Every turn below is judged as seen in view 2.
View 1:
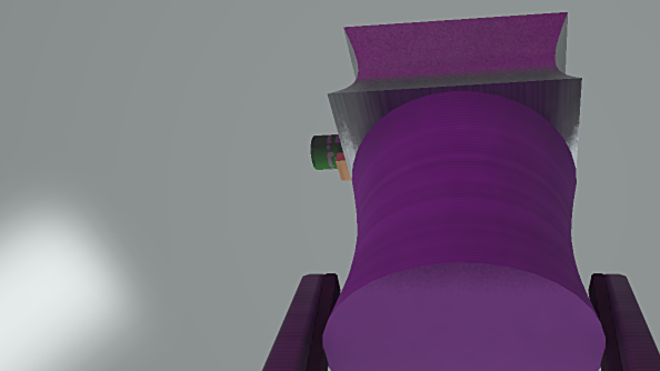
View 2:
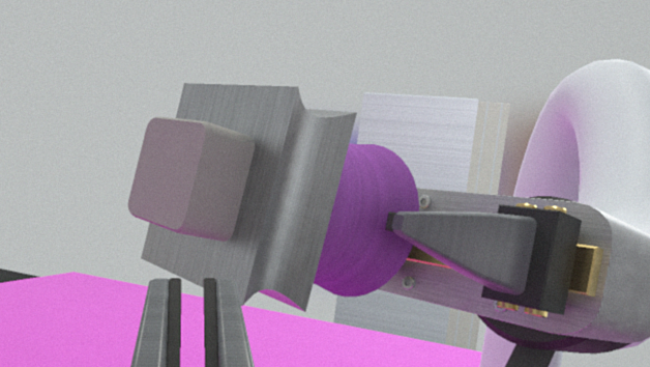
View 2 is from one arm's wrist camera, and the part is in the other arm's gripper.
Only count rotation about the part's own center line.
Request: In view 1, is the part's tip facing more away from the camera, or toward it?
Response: Away

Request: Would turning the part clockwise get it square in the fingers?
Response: No

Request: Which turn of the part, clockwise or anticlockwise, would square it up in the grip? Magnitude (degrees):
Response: Anticlockwise, 4.3°
